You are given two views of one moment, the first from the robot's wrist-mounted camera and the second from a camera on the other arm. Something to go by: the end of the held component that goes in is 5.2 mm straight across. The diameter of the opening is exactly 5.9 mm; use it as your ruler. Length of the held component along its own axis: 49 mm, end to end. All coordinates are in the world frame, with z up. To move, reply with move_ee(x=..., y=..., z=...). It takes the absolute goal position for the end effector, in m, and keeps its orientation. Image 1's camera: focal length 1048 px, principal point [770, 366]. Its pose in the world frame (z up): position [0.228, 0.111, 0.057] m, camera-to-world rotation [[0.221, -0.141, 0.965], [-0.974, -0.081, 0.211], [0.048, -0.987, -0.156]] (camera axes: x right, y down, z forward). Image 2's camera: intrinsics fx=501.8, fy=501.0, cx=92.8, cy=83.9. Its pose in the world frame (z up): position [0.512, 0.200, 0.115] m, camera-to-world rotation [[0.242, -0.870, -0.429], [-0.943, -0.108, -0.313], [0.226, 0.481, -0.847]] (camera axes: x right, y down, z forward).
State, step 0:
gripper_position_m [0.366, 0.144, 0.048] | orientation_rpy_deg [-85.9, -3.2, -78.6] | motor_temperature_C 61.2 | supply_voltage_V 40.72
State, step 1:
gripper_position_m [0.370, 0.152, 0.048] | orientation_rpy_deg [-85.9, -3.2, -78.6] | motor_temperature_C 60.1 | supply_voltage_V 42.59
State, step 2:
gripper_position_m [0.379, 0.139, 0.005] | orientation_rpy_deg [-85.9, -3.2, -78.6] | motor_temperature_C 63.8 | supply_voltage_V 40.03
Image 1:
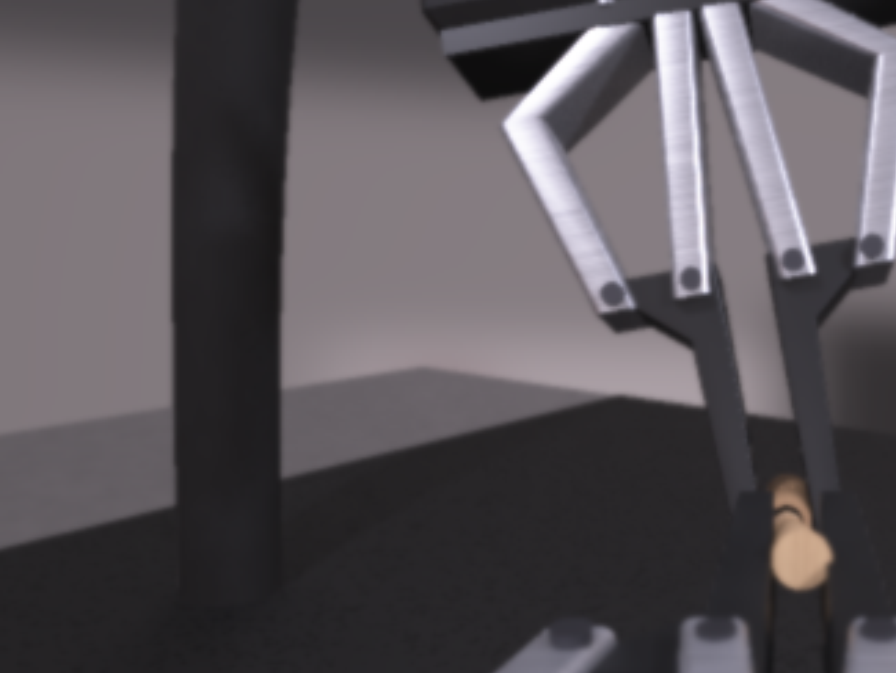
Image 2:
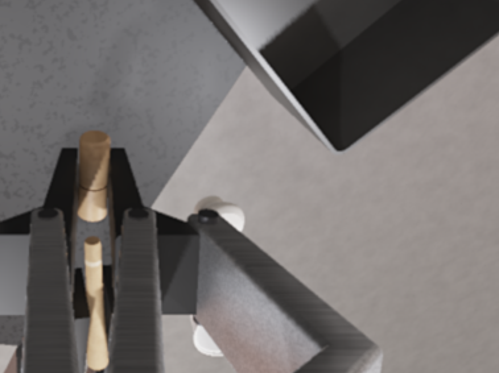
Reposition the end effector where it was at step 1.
move_ee(x=0.370, y=0.152, z=0.048)
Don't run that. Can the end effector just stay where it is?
move_ee(x=0.379, y=0.139, z=0.005)
